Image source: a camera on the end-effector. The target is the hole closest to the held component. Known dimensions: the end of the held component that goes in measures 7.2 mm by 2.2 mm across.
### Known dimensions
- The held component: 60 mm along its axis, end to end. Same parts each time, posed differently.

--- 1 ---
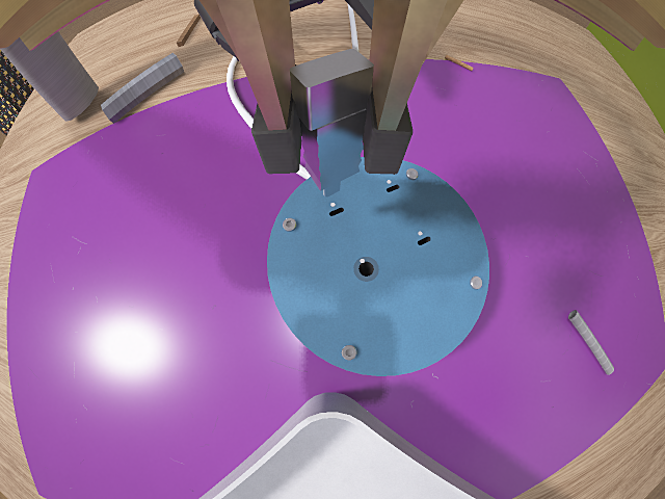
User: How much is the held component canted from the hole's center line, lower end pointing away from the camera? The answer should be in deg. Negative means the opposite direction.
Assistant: 0.0
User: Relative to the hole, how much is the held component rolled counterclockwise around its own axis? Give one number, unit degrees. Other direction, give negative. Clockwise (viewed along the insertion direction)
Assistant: 5.4
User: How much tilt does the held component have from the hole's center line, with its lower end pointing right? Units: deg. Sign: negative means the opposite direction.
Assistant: 0.0
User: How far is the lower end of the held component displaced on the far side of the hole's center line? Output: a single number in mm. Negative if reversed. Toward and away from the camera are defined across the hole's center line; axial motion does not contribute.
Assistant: -2.6
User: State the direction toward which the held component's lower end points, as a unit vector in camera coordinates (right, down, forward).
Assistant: [0.02, 0.29, 0.96]

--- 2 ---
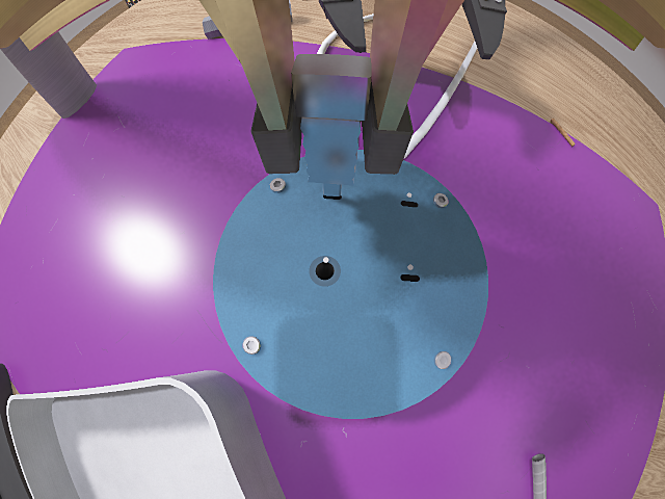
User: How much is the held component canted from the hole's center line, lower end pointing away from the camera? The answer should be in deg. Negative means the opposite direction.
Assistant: 0.1
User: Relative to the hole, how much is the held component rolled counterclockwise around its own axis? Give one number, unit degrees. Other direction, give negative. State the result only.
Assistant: 0.0
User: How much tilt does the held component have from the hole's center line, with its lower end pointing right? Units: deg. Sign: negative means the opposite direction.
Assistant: 0.1
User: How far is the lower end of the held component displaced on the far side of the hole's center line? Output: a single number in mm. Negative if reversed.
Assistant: -0.1
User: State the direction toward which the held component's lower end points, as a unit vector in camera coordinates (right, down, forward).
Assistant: [0.02, 0.31, 0.95]

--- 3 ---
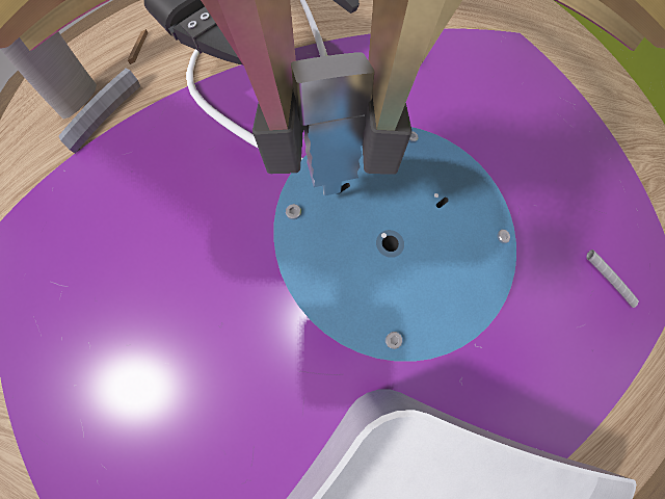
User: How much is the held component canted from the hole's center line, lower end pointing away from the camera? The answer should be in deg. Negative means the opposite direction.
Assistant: 0.0
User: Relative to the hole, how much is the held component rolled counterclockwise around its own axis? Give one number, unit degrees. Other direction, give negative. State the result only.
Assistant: -22.7
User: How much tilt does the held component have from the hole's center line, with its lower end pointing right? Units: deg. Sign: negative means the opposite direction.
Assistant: 0.0
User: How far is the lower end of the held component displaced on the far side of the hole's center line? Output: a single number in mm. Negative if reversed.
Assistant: -5.4
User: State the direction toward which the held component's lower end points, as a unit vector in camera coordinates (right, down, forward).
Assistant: [0.02, 0.29, 0.96]

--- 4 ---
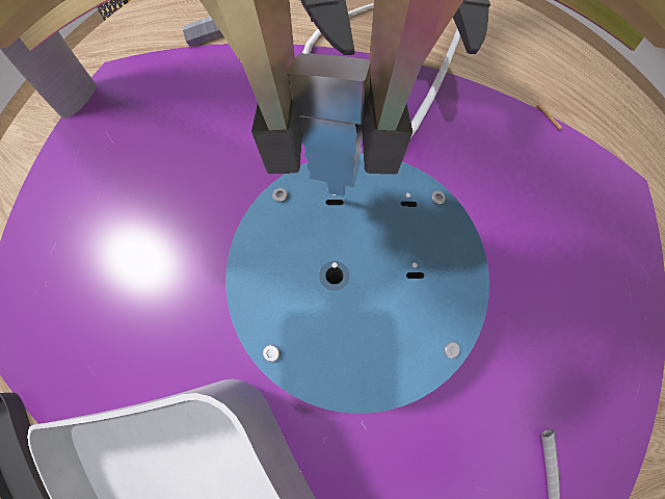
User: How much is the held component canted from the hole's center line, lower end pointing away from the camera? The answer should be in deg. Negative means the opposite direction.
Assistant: -0.3
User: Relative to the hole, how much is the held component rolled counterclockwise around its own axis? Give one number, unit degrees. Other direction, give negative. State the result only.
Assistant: -14.0
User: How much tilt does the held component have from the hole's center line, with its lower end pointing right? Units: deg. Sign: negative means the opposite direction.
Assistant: 2.3
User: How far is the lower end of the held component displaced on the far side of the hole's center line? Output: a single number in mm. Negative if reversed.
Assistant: 1.2
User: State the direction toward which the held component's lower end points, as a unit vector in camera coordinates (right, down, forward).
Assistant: [0.06, 0.29, 0.95]

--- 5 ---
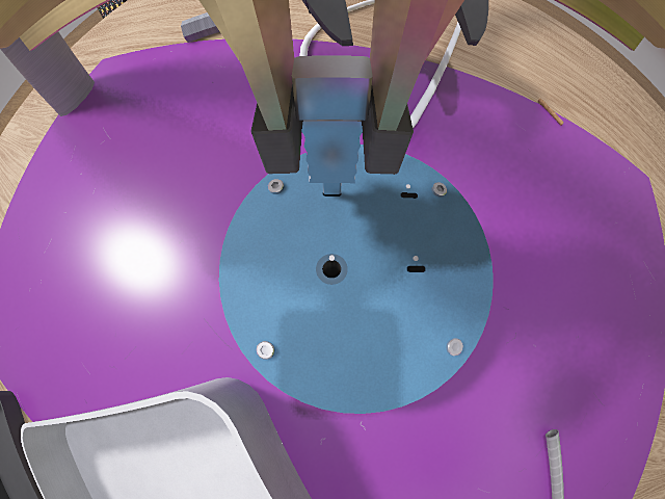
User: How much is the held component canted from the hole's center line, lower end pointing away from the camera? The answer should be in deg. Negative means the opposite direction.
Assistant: 0.0
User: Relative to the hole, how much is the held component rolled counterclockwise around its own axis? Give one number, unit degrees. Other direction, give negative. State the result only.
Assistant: 0.0
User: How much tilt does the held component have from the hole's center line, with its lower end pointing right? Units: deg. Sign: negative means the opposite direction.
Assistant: 0.0
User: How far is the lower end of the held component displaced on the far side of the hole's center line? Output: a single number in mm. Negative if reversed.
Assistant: 0.0
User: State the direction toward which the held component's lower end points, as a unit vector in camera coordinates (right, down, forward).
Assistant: [0.02, 0.29, 0.96]

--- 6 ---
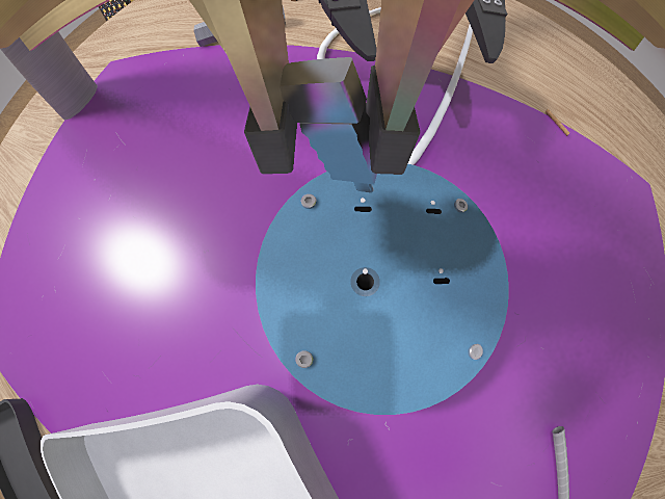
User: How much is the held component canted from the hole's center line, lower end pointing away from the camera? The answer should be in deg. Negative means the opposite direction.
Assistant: 5.0
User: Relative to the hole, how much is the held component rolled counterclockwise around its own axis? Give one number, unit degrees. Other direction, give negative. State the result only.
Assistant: -16.3
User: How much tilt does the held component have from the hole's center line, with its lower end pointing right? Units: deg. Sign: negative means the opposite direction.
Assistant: 16.4
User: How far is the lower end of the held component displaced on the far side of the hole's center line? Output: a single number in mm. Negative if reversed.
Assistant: 3.6
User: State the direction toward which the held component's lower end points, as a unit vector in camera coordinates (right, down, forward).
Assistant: [0.31, 0.26, 0.91]

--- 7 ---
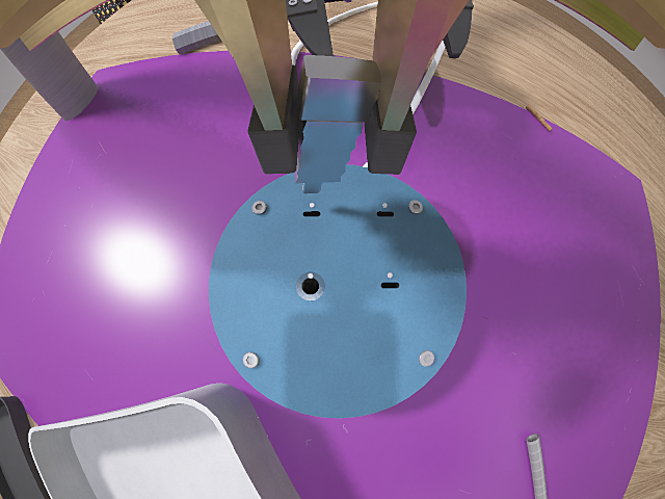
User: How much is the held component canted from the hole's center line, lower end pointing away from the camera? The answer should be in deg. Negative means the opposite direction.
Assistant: 1.8
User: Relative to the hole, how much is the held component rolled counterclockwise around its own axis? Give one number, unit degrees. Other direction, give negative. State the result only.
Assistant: 7.3
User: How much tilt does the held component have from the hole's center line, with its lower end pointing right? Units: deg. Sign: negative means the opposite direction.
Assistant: -10.4
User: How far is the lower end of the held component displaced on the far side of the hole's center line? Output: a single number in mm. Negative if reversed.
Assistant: 4.7
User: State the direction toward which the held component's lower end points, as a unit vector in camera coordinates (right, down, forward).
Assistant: [-0.17, 0.28, 0.95]

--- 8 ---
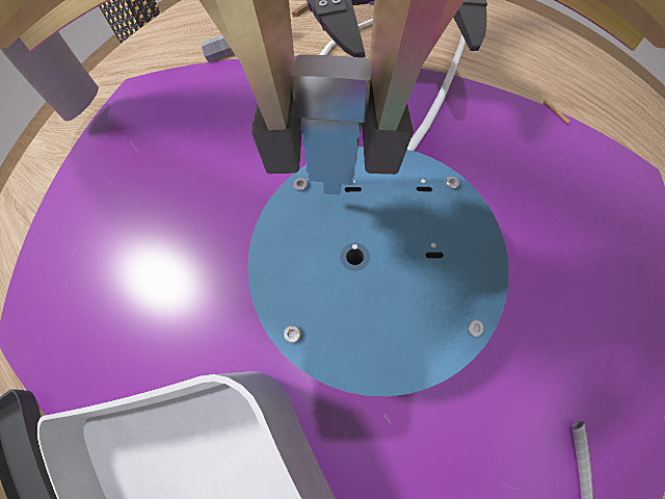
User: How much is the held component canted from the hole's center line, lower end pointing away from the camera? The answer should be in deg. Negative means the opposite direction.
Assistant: 4.5
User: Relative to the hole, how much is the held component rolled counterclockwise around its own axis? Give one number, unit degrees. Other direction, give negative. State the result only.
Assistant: -6.4
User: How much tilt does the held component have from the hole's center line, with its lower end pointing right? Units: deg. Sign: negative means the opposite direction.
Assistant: -4.1
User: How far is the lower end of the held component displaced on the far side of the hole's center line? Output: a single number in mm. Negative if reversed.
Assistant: -6.1
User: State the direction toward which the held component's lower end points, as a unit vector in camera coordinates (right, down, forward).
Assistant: [0.02, 0.29, 0.96]
